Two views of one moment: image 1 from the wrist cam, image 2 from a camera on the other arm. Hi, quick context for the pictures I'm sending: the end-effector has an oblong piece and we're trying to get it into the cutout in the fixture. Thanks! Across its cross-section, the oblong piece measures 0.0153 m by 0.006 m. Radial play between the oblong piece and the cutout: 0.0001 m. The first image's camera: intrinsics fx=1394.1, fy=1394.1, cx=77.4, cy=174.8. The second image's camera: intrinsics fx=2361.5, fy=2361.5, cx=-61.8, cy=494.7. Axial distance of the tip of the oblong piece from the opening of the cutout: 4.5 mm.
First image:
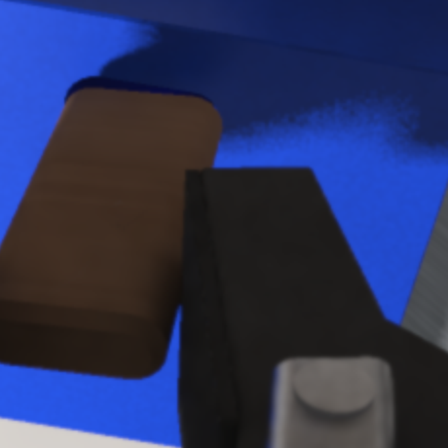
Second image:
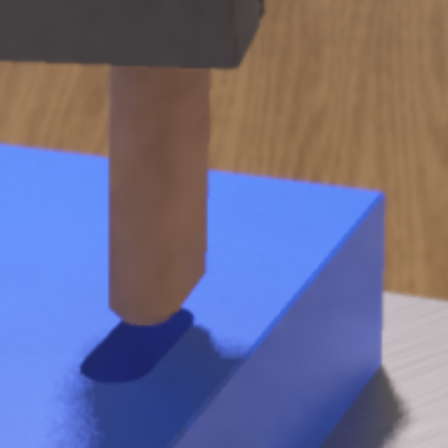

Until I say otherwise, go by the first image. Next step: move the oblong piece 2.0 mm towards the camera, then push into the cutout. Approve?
Not yet. That move goes the wrong way. Swing the oblong piece's rear end 7 degrees right, pivoting on its leading end. Roll it 9 degrees clockwise, as seen from its rear end. Move the oblong piece 2.0 mm away from the camera. Then guide it straight in.
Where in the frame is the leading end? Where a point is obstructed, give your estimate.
[143, 115]
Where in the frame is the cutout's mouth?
[141, 112]
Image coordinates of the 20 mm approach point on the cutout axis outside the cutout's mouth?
[132, 221]
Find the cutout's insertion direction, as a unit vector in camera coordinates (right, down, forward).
[0.08, -0.51, 0.86]
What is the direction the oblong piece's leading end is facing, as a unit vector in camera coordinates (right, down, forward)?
[0.20, -0.49, 0.85]
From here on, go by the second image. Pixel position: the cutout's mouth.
[138, 342]
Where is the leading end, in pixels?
[158, 299]
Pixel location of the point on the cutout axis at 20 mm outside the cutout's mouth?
[129, 125]
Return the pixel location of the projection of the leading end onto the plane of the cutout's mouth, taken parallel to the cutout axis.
[159, 346]
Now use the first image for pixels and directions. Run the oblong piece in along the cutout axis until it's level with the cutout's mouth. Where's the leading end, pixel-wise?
[145, 94]
